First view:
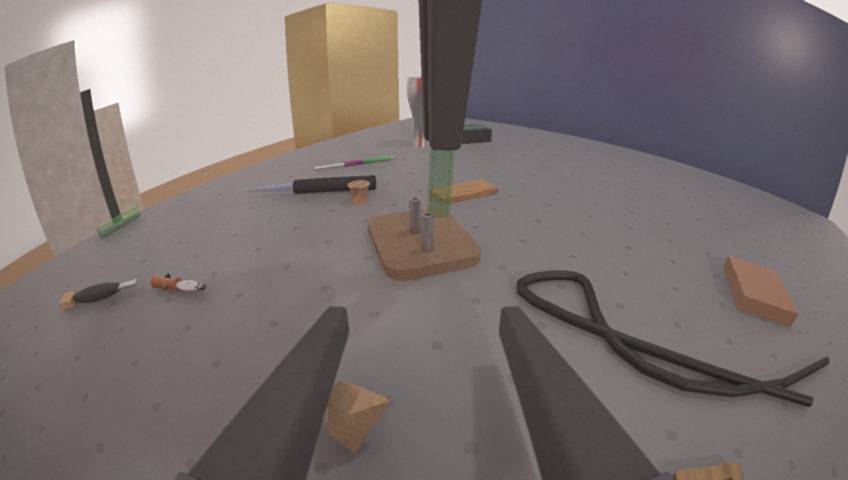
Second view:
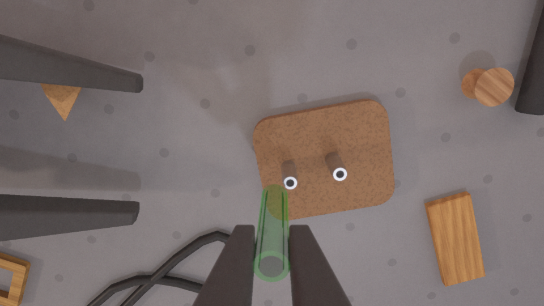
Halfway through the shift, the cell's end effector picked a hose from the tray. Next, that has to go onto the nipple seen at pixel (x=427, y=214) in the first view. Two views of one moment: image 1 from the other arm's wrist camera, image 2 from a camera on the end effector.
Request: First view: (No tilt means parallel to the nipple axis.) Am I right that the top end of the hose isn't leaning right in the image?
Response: No
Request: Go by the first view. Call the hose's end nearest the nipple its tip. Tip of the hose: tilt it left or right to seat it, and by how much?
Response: Right by 2°
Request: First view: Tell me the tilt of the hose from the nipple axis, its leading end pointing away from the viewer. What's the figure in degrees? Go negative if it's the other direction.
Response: 1
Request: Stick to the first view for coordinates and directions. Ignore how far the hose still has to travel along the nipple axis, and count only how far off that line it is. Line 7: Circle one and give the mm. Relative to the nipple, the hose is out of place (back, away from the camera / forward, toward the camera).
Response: Forward, toward the camera, 6.5 mm
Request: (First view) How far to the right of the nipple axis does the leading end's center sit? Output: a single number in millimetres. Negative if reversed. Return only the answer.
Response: 6.0
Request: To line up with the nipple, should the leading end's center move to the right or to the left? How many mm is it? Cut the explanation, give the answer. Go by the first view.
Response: left, 6.0 mm
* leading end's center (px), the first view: x=438, y=213
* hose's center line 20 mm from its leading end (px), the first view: x=440, y=178
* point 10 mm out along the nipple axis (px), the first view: x=427, y=198
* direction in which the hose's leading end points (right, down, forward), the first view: [-0.04, 0.86, 0.51]
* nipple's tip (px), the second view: x=290, y=183
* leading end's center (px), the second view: x=274, y=195
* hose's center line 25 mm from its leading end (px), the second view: x=273, y=223
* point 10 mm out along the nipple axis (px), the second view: x=291, y=191
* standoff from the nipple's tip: 4.0 mm
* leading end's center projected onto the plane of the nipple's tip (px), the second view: x=274, y=192
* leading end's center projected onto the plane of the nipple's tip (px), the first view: x=438, y=219
